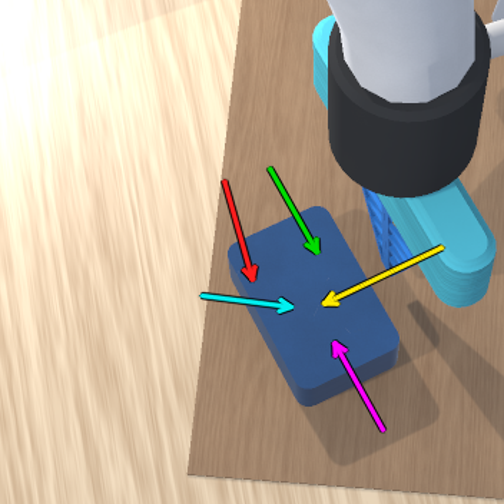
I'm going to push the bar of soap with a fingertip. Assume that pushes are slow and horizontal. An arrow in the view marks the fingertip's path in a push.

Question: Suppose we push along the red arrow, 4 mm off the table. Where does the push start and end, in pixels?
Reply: From (224, 181) to (252, 279)

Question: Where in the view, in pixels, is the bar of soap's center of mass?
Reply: (312, 305)

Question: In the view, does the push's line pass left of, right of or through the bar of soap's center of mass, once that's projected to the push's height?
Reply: Left of it

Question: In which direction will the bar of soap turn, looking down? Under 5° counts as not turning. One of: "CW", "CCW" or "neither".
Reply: CCW
